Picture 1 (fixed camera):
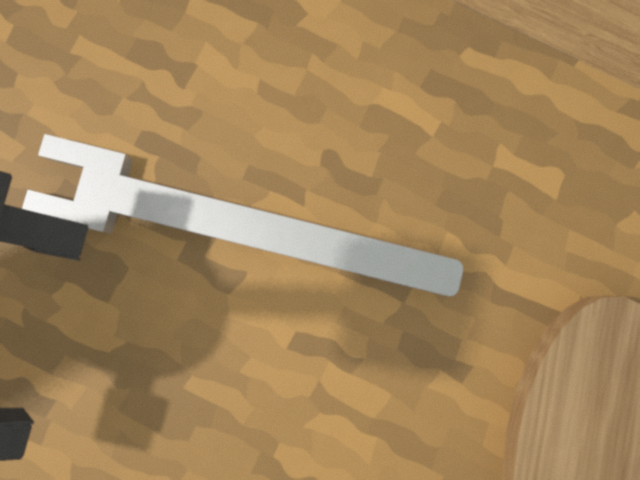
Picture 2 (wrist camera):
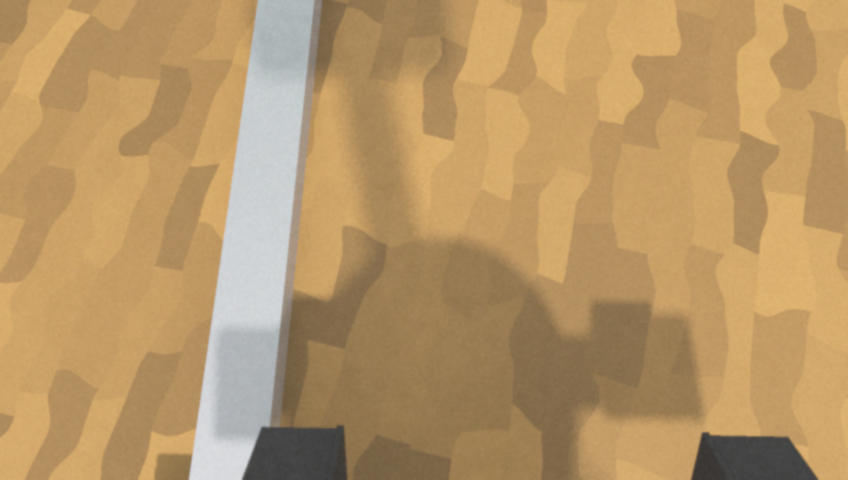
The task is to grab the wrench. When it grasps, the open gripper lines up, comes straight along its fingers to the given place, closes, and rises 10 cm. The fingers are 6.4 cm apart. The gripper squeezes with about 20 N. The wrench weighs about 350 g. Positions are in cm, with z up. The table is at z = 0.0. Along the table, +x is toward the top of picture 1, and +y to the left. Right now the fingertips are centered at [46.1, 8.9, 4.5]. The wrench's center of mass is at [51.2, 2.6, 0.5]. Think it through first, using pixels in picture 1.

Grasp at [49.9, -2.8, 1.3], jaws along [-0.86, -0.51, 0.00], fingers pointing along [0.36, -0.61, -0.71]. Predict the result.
Open fingertips: [303, 189] and [372, 305]
Their height above the table: 1.3 cm
Way in: clear.
The fingers overlap it by 0.4 cm from their tips.
They meet a corner or a slope.
That's too steep for friction to hold.
Answer: It slips out of the fingers as they lift.
